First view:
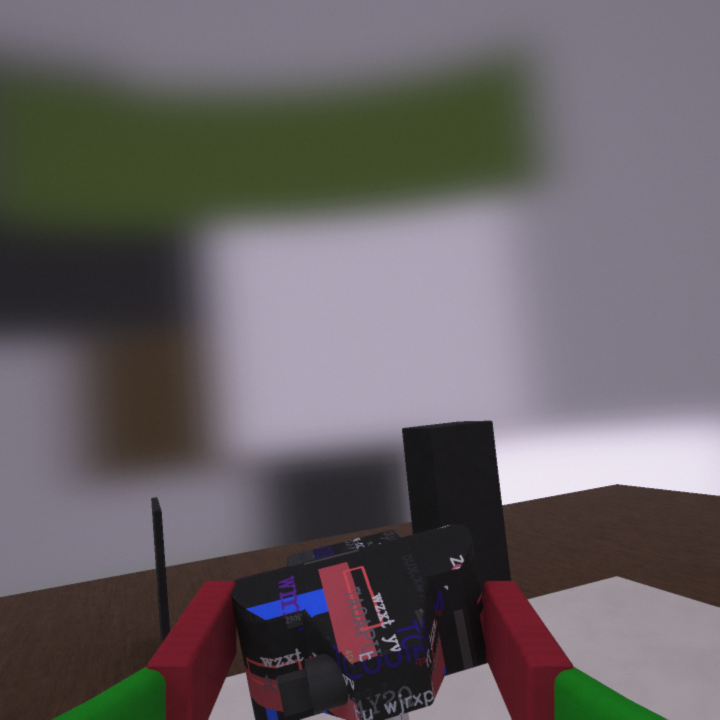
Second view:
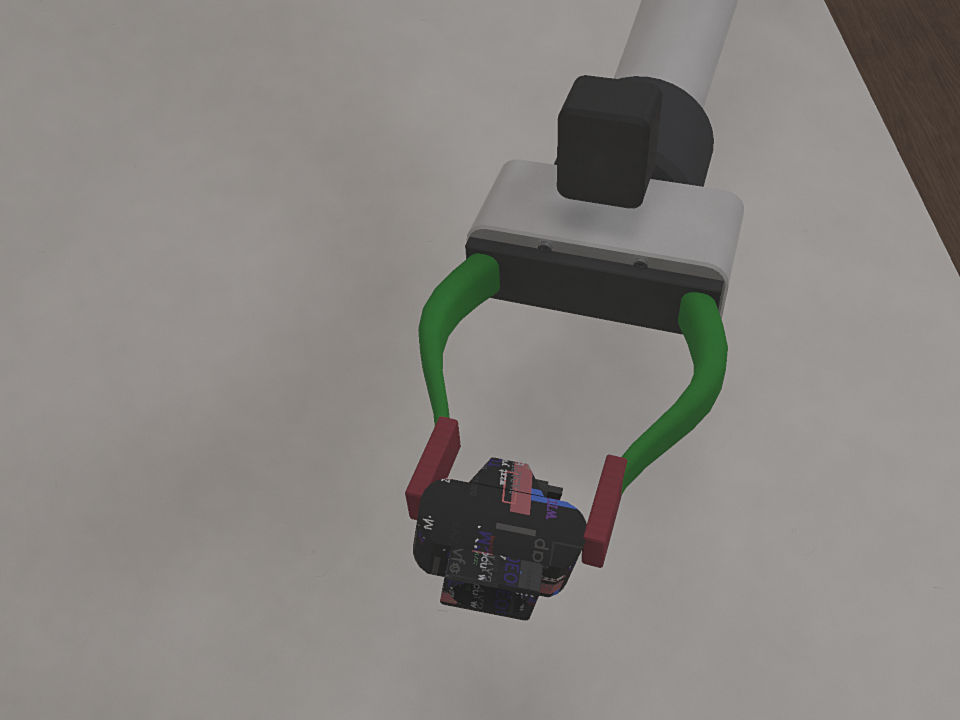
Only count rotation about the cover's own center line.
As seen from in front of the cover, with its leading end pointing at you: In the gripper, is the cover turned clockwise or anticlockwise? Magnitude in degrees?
Clockwise, 11°
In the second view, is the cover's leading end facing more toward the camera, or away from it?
Toward
